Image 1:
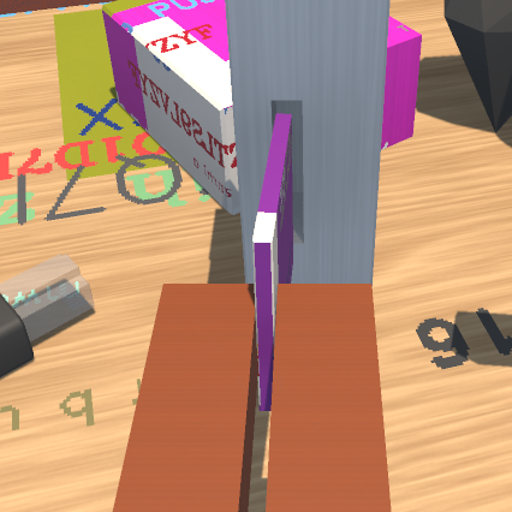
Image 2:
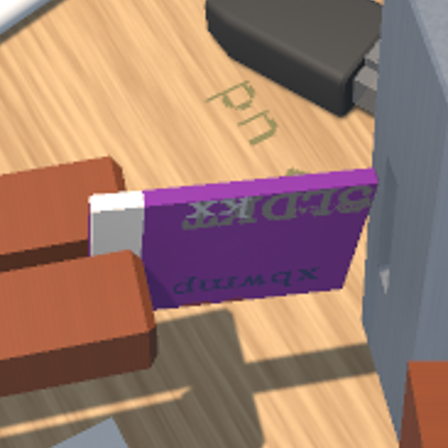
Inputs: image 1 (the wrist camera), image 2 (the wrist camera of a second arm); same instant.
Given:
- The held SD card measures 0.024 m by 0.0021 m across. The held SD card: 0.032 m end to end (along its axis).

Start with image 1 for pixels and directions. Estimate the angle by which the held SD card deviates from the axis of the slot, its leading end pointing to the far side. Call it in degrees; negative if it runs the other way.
9
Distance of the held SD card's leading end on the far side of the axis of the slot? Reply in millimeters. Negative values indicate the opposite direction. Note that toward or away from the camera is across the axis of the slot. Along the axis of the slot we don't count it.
-0.1
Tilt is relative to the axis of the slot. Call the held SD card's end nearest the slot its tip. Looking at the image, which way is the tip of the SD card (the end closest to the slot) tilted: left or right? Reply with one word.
right
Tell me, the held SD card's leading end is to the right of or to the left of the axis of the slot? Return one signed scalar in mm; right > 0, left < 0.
-0.4
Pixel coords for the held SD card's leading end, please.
[285, 190]
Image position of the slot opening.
[288, 176]
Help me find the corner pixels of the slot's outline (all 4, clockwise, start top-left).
[271, 100], [302, 100], [303, 243], [276, 243]
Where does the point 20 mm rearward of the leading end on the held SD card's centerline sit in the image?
[274, 270]
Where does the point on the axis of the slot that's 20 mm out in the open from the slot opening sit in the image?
[285, 271]
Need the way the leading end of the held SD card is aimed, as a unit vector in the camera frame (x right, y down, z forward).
[0.04, -0.52, 0.85]
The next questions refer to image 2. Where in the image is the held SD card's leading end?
[358, 231]
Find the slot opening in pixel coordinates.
[386, 228]
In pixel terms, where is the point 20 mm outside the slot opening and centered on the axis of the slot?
[221, 265]
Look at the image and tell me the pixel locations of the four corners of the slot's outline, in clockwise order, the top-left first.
[386, 153], [397, 185], [386, 295], [377, 266]
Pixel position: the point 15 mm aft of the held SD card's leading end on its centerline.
[234, 245]
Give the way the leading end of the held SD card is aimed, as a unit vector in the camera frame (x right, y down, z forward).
[0.98, -0.10, 0.17]
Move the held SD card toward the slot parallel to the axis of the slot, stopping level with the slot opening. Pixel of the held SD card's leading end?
[385, 225]
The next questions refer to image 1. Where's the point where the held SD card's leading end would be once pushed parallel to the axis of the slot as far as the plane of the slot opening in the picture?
[285, 176]
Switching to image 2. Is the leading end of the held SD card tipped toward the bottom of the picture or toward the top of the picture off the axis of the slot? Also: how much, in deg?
6° down
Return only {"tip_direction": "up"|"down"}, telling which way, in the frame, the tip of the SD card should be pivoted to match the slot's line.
{"tip_direction": "up"}
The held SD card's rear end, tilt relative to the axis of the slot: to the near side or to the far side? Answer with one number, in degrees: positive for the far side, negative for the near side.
-7
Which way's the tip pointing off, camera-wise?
Away from the camera.
